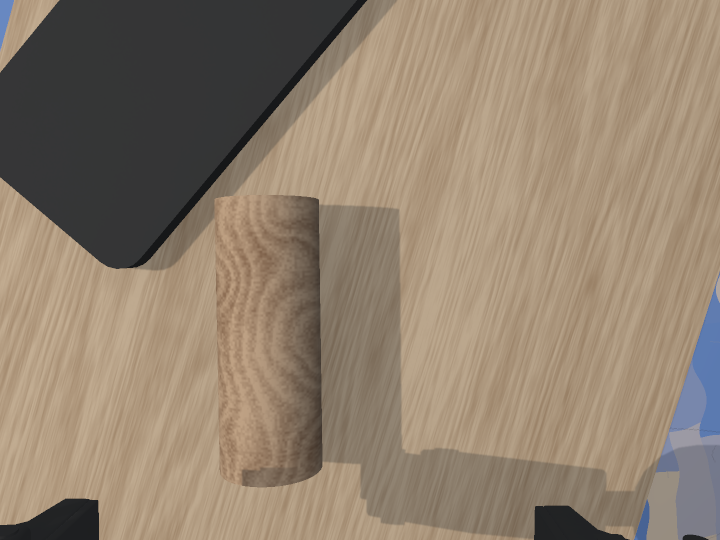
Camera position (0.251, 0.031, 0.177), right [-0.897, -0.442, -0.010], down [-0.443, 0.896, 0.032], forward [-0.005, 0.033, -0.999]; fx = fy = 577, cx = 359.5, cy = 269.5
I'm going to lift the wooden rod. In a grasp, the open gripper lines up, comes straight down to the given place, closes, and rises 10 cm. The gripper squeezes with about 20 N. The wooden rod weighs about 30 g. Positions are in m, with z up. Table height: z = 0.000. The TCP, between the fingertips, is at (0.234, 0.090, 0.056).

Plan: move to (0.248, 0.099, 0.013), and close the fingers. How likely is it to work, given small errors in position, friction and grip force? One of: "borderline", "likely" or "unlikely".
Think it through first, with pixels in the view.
Open fingertips: (111, 466) and (431, 470)
Their height above the table: 0.013 m
Way in: clear.
The fingers overlap it by 0.016 m from their tips.
Width at the pads: 0.028 m
Once gripped, the pads press on it head-on.
Weight: about 30 g
Center of mass: (269, 334), 0.036 m horizontally from the middle of where it's gripped
The pads can hold that.
Answer: likely
